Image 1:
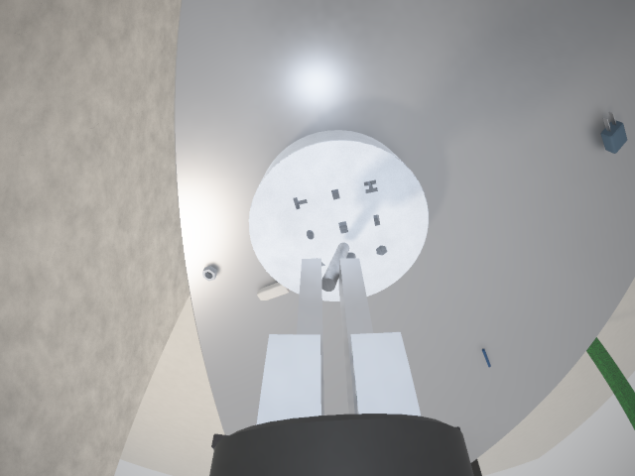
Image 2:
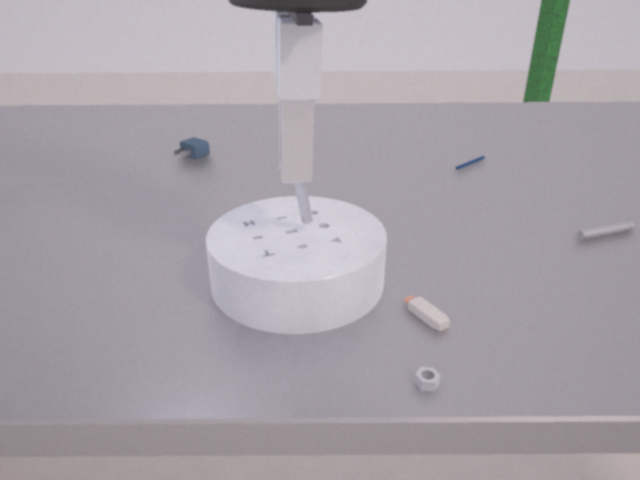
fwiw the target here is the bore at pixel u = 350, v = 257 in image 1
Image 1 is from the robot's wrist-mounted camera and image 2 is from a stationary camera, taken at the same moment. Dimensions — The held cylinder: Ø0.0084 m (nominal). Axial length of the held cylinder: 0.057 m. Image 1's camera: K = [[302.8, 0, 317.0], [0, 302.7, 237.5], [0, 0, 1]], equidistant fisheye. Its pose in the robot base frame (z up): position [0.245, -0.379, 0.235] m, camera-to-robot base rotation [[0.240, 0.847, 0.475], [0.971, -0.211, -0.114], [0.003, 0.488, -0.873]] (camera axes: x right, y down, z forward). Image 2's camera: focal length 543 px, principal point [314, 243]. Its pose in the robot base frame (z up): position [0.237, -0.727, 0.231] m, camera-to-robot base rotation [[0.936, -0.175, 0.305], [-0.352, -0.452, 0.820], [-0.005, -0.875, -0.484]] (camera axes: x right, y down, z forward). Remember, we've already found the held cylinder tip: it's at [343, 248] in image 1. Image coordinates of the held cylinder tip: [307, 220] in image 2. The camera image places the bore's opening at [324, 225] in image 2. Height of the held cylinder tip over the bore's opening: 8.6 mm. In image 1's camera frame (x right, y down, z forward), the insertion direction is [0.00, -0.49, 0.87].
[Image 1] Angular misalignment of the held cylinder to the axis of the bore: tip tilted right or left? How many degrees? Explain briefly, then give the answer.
Tip at [343, 248]
50 mm back along its center line: [330, 279]
If it were straight, that would be at [350, 292]
The difference has a component of 17.4 px left
At about 1.76 px/mm, that's 17.4 / 1.76 = 9.9 mm
Its back end leans asin(9.9 / 50) = 11° that way, so its tip points right
Answer: Right, 11 deg
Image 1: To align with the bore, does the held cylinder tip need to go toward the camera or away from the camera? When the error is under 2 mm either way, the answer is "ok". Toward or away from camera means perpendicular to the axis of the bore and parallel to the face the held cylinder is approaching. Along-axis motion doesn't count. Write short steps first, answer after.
Image 1: tip at [343, 248], bore at [350, 257]
Image 2: tip at [307, 220], bore at [324, 225]
Let g be the gap along the axis, d the offset away from image 1's camera, and s the offset to the right in image 1
s ≈ -3.7 mm
In image 1 it looks -7.3 mm out along the axis: 0.55 g + 0.83 d + 0.01 s = -7.3
In image 2 it looks 4.0 mm out along the axis: 0.89 g + 0.14 d + 0.43 s = 4.0
Solving: g = 8.5 mm, d = -14.4 mm
Answer: Away
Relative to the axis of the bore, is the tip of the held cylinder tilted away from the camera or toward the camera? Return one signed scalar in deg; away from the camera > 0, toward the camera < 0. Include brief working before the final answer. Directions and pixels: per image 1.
Tip at [343, 248]
50 mm back along its center line: [330, 279]
If it were straight, that would be at [350, 292]
The difference has a component of 14.1 px toward the camera
At about 1.37 px/mm, that's 14.1 / 1.37 = 10.3 mm
Its back end leans asin(10.3 / 50) = 12° that way, so its tip points away from the camera
Answer: 12
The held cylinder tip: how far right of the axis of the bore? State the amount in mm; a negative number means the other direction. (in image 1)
-3.7
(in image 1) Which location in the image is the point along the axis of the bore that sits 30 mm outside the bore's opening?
[354, 281]
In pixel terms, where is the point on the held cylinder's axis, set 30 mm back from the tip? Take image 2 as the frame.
[300, 188]
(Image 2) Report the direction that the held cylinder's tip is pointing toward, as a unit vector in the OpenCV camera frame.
[0.14, 0.72, 0.68]
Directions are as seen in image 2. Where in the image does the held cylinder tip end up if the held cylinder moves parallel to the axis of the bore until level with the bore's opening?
[307, 230]
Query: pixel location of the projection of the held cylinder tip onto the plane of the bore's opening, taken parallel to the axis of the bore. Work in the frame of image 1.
[342, 241]
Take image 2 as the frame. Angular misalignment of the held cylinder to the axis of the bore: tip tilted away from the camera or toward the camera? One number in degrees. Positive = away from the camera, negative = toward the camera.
15
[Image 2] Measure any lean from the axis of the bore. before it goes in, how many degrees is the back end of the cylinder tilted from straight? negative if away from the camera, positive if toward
+15°
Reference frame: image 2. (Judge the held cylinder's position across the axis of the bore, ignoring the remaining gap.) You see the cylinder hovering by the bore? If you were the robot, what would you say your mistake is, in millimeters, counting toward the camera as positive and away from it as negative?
+7.8 mm
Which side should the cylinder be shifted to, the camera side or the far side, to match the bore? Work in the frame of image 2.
The far side, 7.8 mm.
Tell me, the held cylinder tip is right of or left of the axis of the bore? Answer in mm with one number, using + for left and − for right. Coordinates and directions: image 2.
12.6
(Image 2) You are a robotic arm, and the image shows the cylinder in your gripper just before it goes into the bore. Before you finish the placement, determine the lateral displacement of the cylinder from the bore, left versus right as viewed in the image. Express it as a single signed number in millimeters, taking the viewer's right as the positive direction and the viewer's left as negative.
-12.6 mm
